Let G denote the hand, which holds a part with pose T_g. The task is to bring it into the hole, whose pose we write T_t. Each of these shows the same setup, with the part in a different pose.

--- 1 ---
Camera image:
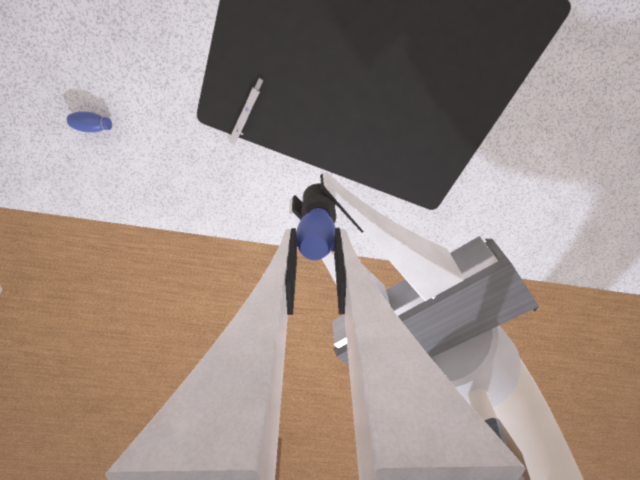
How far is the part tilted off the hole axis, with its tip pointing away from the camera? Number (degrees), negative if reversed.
8
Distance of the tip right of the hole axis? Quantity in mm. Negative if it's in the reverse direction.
-0.1
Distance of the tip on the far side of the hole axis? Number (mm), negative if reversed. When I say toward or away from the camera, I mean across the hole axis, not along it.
0.0
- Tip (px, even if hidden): (318, 218)
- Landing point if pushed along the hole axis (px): (318, 217)
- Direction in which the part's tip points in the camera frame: [0.05, -0.43, 0.90]

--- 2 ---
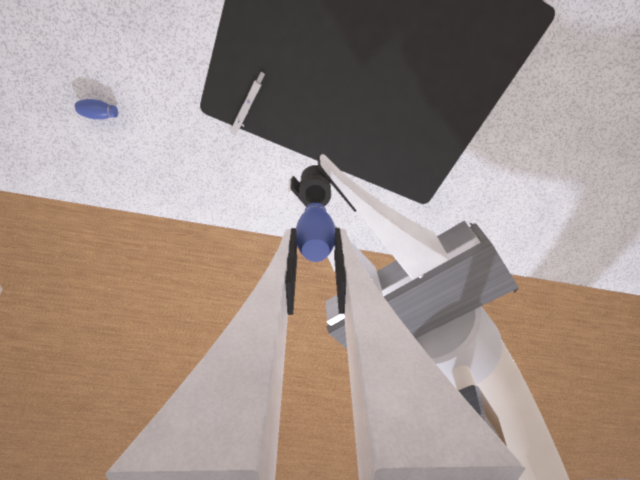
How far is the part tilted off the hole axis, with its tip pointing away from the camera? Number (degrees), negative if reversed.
0
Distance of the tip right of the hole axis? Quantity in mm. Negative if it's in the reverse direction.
0.0
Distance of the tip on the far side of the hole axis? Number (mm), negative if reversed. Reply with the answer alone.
0.0
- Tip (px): (315, 212)
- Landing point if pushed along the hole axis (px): (315, 194)
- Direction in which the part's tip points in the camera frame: [-0.01, -0.54, 0.84]

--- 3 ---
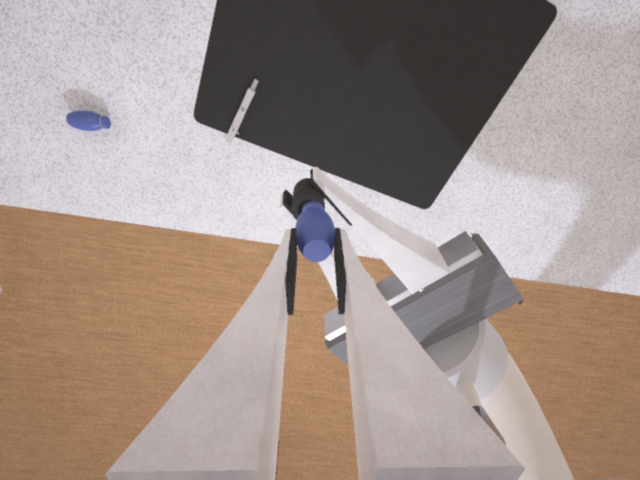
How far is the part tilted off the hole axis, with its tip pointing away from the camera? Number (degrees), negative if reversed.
-2
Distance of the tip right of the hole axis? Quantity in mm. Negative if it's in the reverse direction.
2.6
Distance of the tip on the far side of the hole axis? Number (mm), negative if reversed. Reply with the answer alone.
-4.3
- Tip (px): (313, 211)
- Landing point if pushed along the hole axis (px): (313, 203)
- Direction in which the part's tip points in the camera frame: [-0.06, -0.57, 0.82]

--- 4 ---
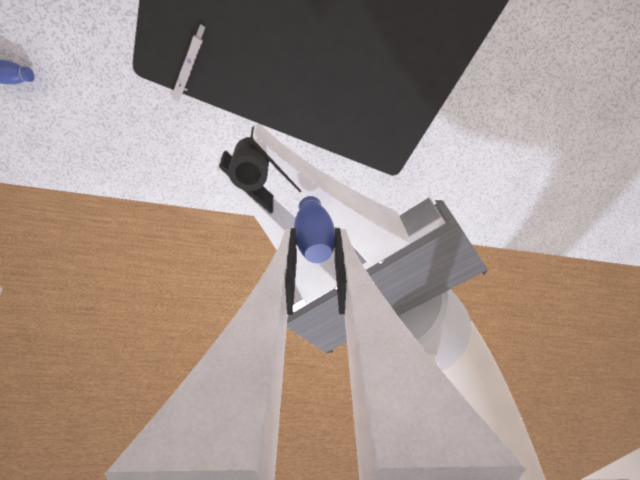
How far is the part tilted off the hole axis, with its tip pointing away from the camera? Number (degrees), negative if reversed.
-5
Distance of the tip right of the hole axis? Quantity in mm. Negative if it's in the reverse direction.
30.5
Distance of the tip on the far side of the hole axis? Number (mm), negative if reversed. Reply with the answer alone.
14.6
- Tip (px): (309, 204)
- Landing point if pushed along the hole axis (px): (309, 204)
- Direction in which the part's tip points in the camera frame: [-0.13, -0.68, 0.72]

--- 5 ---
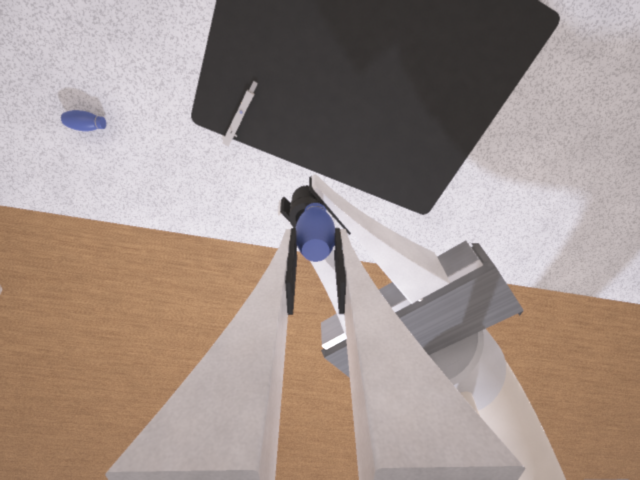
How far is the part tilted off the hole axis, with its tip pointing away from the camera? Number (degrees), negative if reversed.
0
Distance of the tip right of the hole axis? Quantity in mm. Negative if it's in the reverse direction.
4.6
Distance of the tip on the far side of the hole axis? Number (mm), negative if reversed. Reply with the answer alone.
-5.3
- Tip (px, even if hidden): (315, 212)
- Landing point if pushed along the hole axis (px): (315, 209)
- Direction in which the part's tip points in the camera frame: [-0.01, -0.54, 0.84]
